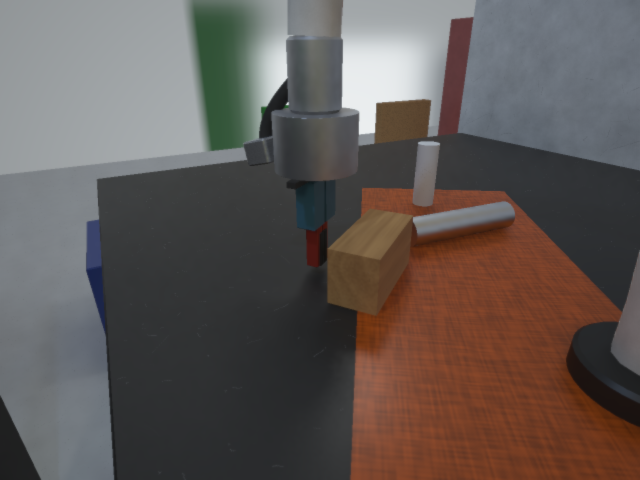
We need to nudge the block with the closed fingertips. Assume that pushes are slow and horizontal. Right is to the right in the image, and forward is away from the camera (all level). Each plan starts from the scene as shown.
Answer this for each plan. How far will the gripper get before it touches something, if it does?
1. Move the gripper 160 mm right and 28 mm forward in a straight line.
About 36 mm
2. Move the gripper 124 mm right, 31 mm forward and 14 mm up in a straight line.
About 39 mm
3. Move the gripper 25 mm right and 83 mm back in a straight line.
About 42 mm
